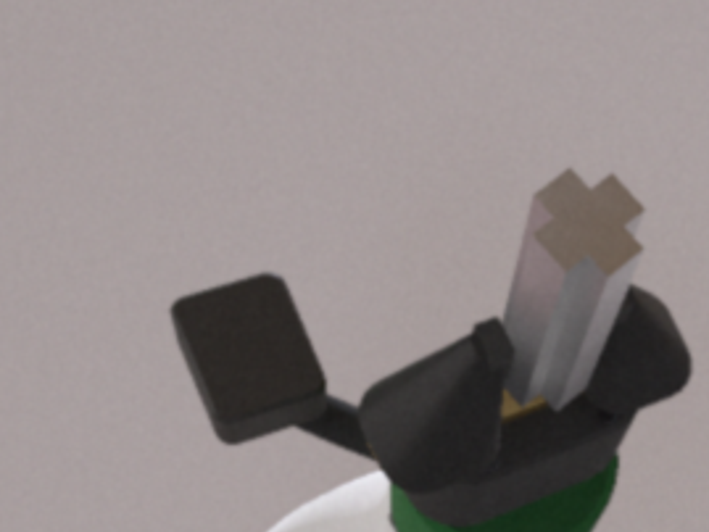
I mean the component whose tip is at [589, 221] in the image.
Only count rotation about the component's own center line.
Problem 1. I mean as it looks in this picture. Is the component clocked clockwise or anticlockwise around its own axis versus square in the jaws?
Anticlockwise
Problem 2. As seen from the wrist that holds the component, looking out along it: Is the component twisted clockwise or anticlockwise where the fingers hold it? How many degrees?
17.3° clockwise
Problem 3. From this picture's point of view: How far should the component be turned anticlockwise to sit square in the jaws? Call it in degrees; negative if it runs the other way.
-17.3
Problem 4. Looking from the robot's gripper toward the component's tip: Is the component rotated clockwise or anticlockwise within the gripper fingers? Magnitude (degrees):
17.3° clockwise
